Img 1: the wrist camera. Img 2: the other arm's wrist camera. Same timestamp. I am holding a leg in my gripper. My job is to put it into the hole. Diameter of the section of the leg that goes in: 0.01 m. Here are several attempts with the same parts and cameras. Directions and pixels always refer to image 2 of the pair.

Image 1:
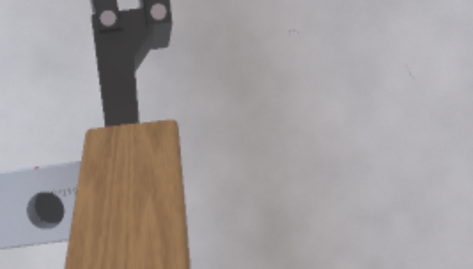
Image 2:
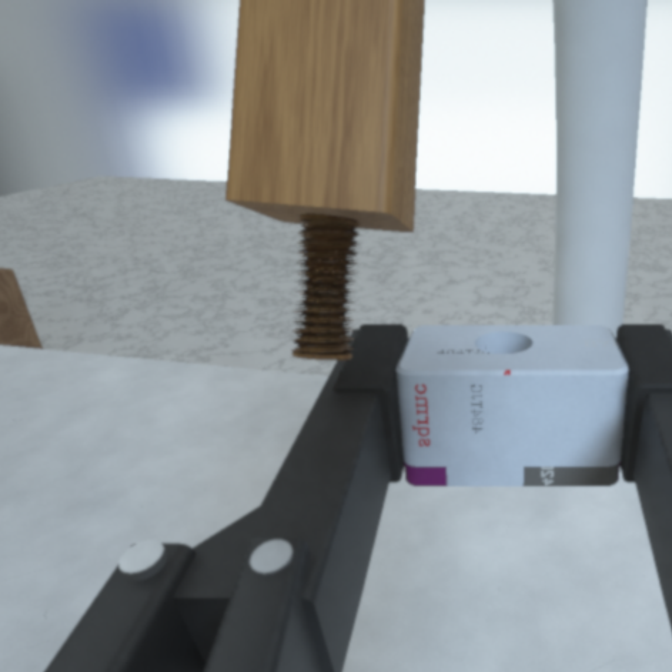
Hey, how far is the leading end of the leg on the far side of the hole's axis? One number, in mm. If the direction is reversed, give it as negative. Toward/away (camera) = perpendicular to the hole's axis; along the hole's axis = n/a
-11.8
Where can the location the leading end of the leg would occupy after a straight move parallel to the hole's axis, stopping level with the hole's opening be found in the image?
(325, 381)
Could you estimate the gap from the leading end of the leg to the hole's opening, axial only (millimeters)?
4.5 mm

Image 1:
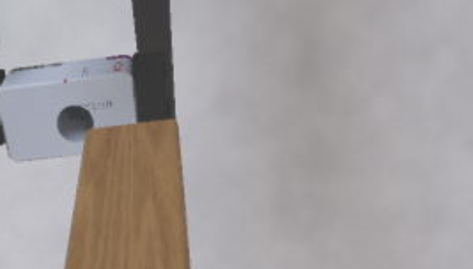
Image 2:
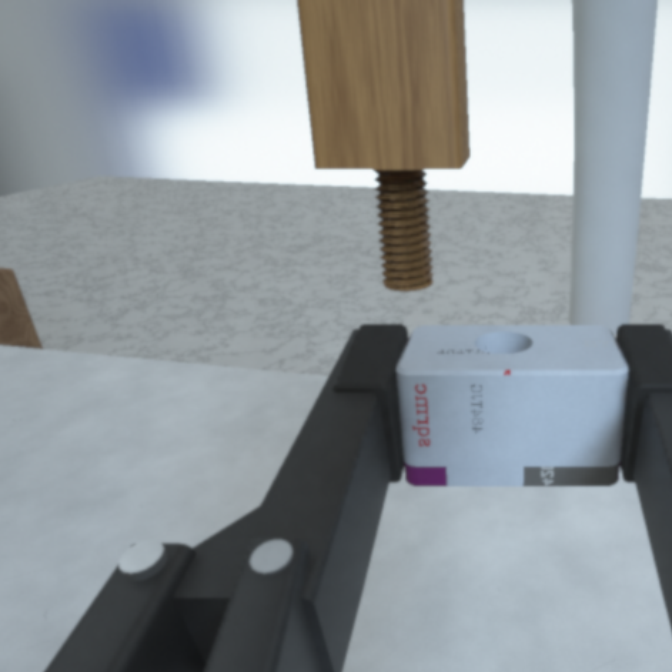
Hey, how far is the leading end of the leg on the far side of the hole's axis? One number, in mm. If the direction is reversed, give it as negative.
5.8
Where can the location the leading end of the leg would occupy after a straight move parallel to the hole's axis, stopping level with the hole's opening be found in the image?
(412, 334)
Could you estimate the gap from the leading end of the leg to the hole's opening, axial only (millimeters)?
10.6 mm
